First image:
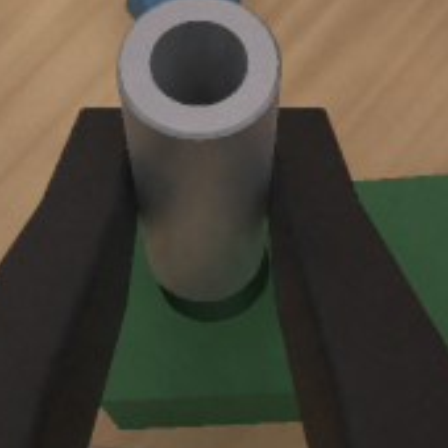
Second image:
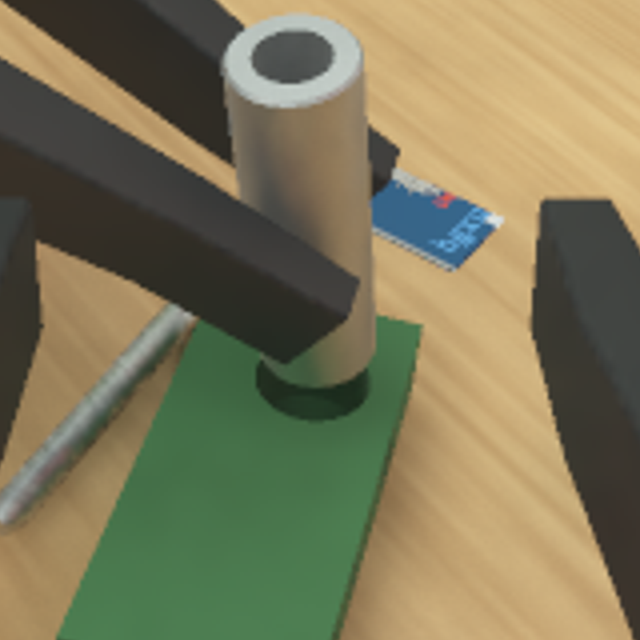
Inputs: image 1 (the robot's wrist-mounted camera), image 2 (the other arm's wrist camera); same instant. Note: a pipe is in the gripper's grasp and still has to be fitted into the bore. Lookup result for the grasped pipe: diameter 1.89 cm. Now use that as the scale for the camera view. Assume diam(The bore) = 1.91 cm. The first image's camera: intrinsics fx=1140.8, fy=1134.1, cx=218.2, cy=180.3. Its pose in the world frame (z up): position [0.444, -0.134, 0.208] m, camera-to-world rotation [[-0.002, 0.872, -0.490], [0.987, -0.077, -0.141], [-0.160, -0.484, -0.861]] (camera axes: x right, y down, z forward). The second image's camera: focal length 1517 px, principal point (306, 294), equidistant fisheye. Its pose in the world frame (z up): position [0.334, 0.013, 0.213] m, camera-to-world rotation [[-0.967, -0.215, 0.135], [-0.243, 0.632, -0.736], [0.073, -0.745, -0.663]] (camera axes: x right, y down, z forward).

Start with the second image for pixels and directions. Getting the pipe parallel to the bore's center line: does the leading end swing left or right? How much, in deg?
left, 7°
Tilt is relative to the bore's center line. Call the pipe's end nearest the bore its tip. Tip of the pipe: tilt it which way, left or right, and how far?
7° to the left
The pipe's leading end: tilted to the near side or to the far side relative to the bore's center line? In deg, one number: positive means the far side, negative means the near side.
8
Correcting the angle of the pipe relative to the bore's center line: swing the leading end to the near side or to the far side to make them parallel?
near side
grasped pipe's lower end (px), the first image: (204, 245)
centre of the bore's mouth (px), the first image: (213, 269)
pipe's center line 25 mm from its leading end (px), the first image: (202, 184)
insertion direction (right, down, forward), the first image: [0.16, 0.48, 0.86]
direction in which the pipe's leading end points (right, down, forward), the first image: [0.00, 0.40, 0.92]
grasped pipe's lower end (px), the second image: (317, 340)
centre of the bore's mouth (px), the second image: (313, 379)
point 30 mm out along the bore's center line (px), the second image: (328, 239)
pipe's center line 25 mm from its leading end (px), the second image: (308, 234)
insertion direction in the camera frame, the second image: [-0.07, 0.74, 0.66]
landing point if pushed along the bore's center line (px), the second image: (313, 379)
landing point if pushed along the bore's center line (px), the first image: (213, 268)
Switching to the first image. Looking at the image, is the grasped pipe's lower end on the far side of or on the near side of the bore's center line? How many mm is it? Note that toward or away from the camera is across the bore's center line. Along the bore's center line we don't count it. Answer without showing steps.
0 mm
